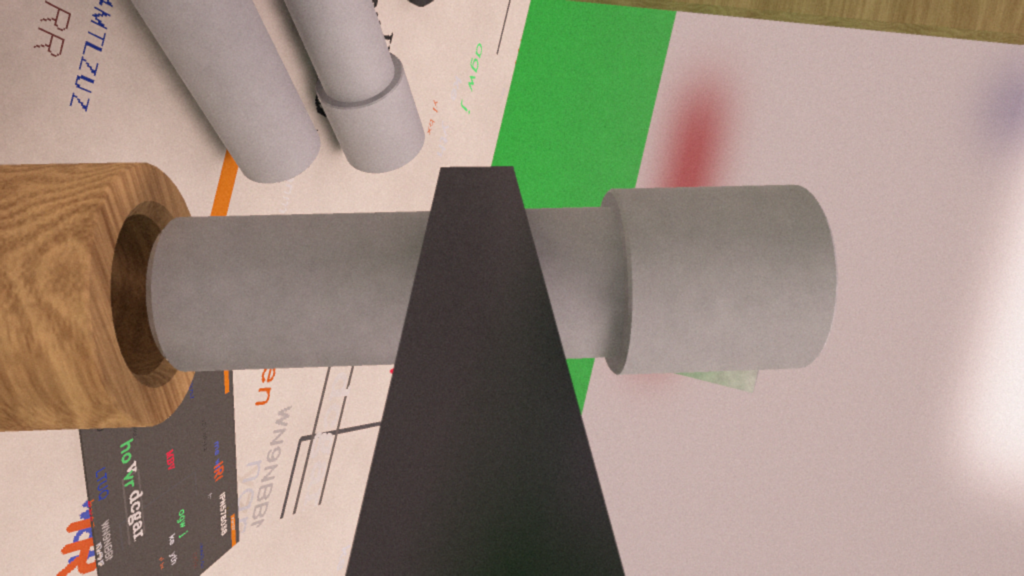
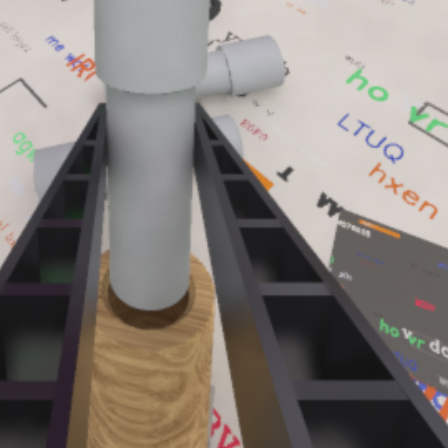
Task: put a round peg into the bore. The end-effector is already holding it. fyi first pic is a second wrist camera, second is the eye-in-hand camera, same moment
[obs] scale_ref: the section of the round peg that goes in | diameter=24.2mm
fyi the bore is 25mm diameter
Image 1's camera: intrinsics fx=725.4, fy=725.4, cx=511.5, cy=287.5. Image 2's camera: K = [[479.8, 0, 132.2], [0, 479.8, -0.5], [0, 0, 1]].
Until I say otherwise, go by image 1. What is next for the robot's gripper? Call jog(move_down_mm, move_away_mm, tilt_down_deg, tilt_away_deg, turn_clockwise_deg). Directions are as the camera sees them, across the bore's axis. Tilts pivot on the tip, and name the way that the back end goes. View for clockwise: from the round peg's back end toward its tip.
jog(-0.1, -0.4, 0, 0, 0)
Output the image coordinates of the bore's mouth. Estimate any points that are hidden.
(157, 294)
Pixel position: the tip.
(177, 294)
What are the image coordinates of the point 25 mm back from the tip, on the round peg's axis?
(338, 289)
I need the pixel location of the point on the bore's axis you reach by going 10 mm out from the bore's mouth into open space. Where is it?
(222, 292)
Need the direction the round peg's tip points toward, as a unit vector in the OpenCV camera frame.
[-1.00, 0.03, -0.05]
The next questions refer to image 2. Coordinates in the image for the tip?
(149, 278)
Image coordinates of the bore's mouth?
(148, 287)
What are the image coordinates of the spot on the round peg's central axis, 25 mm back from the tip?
(149, 208)
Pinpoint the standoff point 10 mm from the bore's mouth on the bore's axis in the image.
(148, 260)
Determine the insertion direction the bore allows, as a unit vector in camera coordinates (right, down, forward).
[0.00, 0.97, 0.26]
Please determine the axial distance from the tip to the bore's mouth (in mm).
2.9
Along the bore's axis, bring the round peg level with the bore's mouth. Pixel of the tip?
(149, 286)
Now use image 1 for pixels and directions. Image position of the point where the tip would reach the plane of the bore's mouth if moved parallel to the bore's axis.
(158, 295)
